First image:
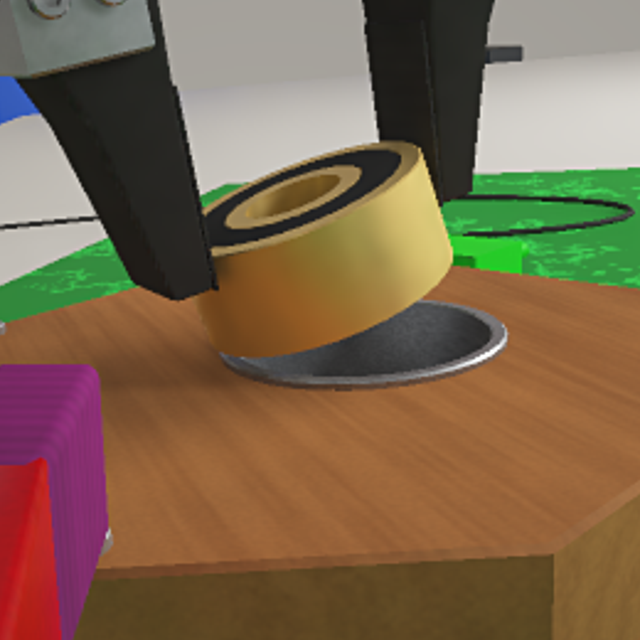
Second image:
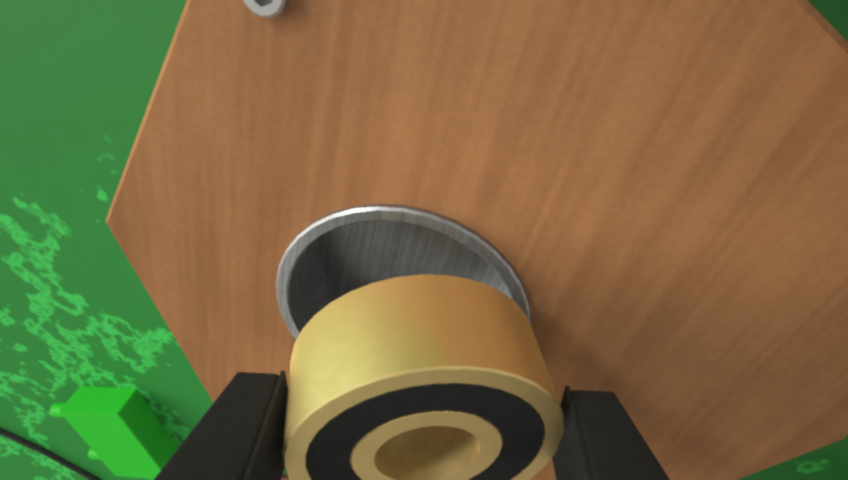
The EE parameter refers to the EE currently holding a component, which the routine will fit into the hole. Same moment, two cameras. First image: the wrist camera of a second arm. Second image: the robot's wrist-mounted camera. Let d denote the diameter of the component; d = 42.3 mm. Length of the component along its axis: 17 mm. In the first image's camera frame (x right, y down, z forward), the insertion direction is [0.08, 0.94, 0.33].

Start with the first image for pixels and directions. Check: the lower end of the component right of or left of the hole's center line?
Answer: left

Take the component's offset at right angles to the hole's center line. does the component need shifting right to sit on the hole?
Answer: yes

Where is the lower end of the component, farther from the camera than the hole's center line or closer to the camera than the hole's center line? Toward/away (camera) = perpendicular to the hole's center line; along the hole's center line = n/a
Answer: closer

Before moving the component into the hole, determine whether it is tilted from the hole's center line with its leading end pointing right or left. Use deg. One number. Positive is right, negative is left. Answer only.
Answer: 16

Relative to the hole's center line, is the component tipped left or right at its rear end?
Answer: left

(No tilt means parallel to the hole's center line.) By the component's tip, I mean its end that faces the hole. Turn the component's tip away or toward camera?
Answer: toward

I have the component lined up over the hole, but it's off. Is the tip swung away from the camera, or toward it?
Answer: Away from the camera.
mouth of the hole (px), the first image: [361, 334]
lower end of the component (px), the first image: [328, 291]
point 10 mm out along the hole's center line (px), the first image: [358, 276]
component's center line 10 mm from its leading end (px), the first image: [307, 236]
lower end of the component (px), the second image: [414, 363]
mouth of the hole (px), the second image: [398, 318]
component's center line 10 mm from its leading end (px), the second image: [421, 413]
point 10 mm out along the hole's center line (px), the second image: [386, 358]
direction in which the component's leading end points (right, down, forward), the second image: [-0.12, -0.64, 0.76]
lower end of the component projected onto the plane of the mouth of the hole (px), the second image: [422, 330]
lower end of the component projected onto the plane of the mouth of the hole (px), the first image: [331, 337]

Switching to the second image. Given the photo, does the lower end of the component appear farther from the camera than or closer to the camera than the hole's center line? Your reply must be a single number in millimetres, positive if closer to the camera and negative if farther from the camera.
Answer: -2

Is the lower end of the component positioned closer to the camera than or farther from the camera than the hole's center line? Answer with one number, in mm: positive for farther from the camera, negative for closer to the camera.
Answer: 2
